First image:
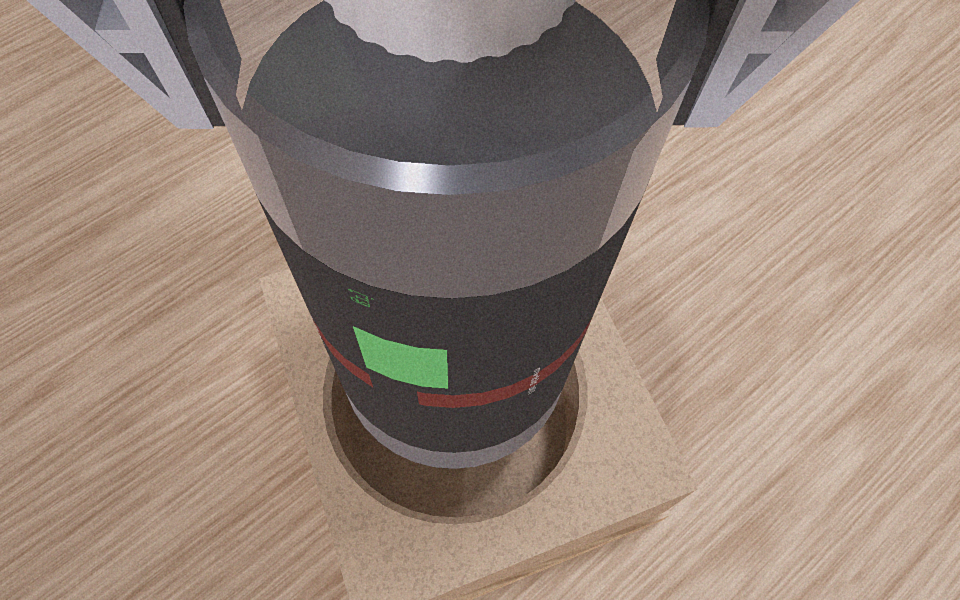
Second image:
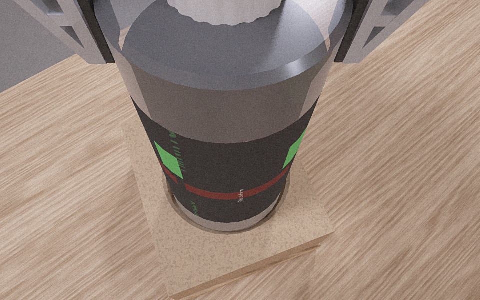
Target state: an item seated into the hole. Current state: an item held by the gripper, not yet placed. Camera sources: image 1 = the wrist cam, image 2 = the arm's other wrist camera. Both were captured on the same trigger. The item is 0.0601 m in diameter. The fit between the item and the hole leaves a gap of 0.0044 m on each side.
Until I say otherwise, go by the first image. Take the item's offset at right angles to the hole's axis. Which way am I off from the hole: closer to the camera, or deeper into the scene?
Deeper into the scene.
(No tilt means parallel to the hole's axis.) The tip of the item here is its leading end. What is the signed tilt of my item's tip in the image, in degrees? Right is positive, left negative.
-1.6°
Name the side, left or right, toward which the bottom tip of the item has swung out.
left
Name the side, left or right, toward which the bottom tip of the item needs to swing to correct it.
right
